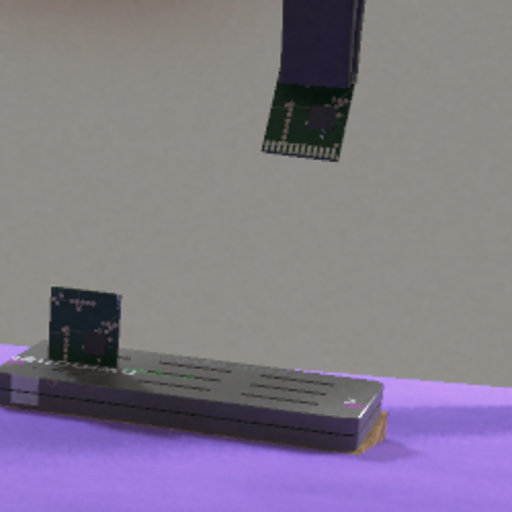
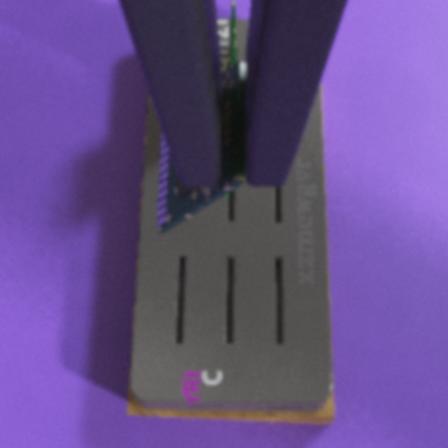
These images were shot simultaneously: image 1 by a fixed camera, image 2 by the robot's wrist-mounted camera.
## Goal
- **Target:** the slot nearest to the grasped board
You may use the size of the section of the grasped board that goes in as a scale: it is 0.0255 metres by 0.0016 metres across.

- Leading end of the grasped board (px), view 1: (299, 156)
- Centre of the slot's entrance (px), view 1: (279, 399)
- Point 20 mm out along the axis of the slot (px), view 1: (284, 341)
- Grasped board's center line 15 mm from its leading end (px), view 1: (308, 114)
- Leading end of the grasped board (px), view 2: (162, 177)
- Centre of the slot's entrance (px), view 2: (180, 298)
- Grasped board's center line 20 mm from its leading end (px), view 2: (209, 143)
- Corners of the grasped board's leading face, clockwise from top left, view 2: (161, 123), (167, 125), (162, 234), (156, 232)
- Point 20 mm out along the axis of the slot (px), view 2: (176, 275)
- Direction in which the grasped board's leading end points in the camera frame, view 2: [-0.53, 0.38, 0.76]
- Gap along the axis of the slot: 81.4 mm
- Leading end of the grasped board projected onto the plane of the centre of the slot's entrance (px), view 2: (180, 299)
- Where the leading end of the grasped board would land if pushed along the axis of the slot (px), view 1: (279, 399)
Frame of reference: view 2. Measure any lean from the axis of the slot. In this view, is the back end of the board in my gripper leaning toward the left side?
No
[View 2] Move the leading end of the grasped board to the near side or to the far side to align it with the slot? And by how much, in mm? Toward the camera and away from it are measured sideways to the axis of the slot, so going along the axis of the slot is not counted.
0.0 mm
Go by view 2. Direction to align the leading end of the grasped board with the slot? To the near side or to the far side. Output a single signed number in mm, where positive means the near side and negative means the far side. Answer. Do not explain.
0.0
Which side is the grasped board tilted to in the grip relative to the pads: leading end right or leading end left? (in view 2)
Left
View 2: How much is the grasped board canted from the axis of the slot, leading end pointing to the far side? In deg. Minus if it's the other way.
8
